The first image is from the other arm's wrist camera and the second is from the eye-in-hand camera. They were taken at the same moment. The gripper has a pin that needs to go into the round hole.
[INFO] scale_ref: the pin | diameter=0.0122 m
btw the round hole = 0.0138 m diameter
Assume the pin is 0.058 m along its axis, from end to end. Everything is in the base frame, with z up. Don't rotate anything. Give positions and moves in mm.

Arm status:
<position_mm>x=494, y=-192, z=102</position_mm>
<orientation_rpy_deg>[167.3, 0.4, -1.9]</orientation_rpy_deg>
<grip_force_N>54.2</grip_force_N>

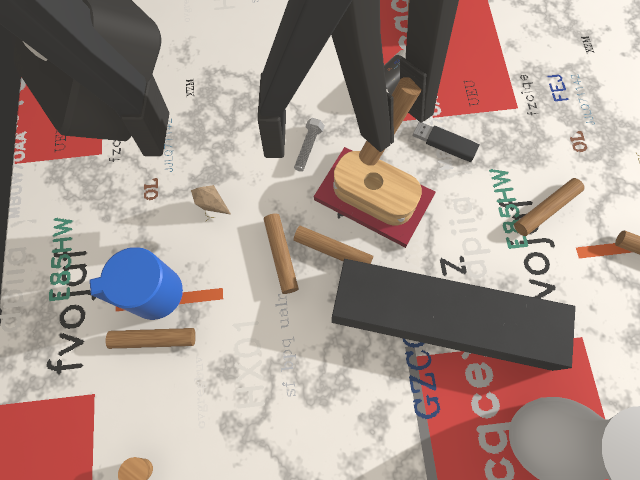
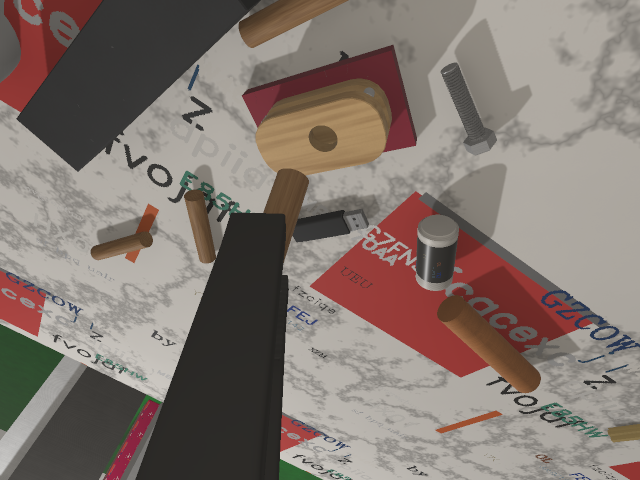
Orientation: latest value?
[167.3, 0.4, -1.9]
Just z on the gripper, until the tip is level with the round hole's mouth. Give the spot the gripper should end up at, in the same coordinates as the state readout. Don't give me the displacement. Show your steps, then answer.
Now at x=494, y=-192, z=102
Move by x=0, y=0, z=-47
x: 494 + 0 = 494
y: -192 + 0 = -192
z: 102 - 47 = 55
=> x=494, y=-192, z=55
